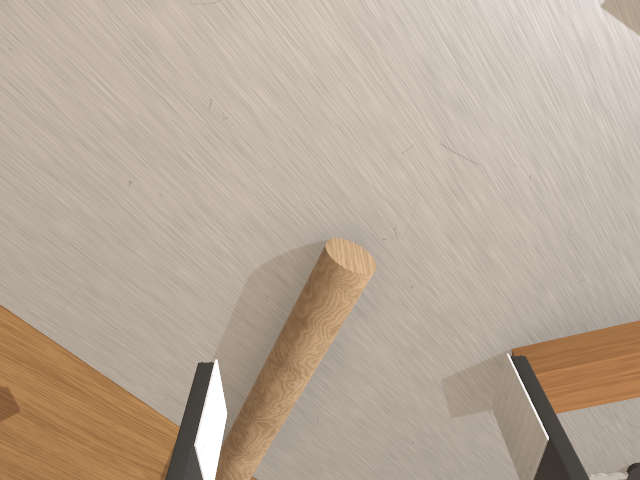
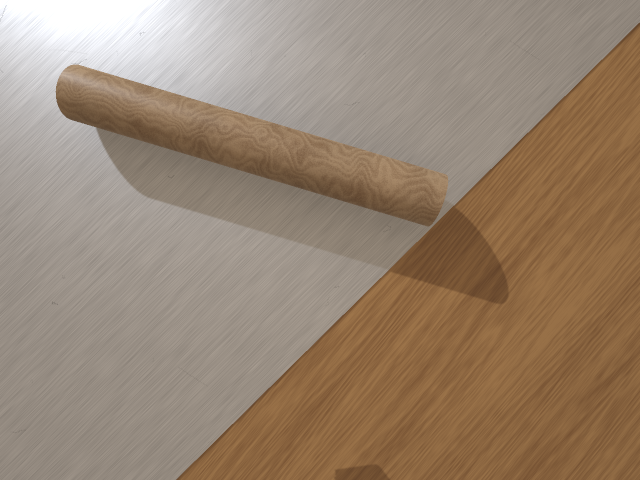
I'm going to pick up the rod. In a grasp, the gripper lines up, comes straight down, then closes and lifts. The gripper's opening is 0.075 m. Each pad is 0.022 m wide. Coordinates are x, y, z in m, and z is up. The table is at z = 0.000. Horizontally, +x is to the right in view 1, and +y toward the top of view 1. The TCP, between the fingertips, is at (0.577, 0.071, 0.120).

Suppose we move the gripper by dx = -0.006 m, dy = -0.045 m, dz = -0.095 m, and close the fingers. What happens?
It slips out of the fingers as they lift.
